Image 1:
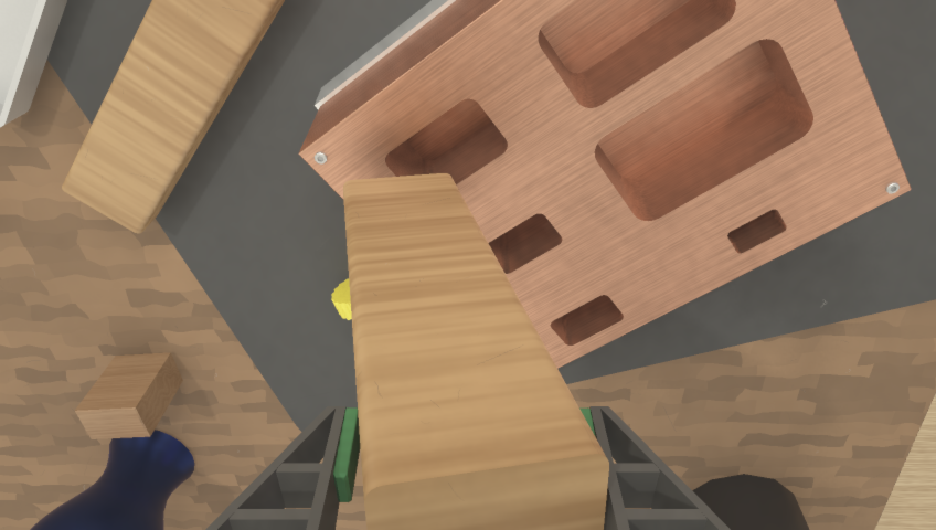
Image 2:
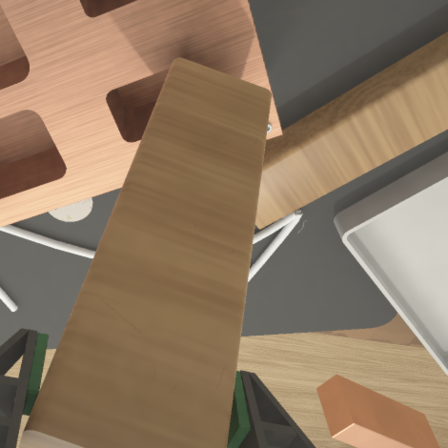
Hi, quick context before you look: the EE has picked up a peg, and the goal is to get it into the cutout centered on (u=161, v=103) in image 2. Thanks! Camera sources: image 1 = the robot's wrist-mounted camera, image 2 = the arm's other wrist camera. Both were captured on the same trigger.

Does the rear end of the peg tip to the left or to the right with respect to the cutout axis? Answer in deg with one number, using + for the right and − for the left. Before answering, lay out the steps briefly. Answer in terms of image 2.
Tip at (214, 98)
50 mm back along its center line: (191, 184)
If it were straight, that would be at (233, 169)
The difference has a component of 43.7 px to the left
At about 3.49 px/mm, that's 43.7 / 3.49 = 12.5 mm
Its rear end leans asin(12.5 / 50) = 14° that way, so its tip points to the right
=> -14
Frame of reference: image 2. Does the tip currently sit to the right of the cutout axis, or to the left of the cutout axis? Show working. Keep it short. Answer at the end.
Tip at (214, 98), cutout at (161, 103)
Gap along the axis ≈ 14.4 mm
Pushed straight in, it lands at (210, 83)
Its miss has a component of 51.5 px to the right
Scale that way ≈ 2.65 px/mm
Offset = 51.5 / 2.65 = 19.4 mm
=> Right
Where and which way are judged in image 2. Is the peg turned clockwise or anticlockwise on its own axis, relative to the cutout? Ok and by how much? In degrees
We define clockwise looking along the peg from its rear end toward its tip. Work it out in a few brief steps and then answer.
Across its tip, its midline runs from (166, 81) to (262, 116)
Matched to the cutout, that would run from (166, 109) to (264, 87)
So it's rolled about 37° clockwise
=> Clockwise, 37°
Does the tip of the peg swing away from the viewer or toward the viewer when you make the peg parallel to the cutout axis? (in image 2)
Away
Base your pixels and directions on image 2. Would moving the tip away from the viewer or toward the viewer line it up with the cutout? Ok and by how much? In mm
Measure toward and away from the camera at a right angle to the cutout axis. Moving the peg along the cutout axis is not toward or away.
Away, 4.1 mm
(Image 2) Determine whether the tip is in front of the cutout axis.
Yes
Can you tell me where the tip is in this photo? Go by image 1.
(400, 206)
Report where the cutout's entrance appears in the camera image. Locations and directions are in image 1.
(446, 153)
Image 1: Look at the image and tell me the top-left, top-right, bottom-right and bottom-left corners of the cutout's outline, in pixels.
(380, 158), (471, 94), (512, 147), (423, 206)
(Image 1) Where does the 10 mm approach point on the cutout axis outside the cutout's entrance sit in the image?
(445, 166)
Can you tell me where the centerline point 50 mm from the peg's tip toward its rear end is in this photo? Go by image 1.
(418, 269)
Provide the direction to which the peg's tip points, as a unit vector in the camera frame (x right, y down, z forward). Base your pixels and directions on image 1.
[-0.19, -0.42, 0.89]
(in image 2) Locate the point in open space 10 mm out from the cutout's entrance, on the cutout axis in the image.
(162, 114)
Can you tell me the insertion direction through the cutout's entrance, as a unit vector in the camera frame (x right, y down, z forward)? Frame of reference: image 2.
[0.00, -0.59, 0.81]
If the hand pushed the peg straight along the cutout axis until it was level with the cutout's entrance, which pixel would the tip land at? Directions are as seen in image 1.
(403, 185)
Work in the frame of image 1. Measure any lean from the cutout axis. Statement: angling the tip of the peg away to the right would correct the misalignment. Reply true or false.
true
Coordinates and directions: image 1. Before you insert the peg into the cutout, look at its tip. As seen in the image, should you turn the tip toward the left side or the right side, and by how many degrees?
The right side, 9 degrees
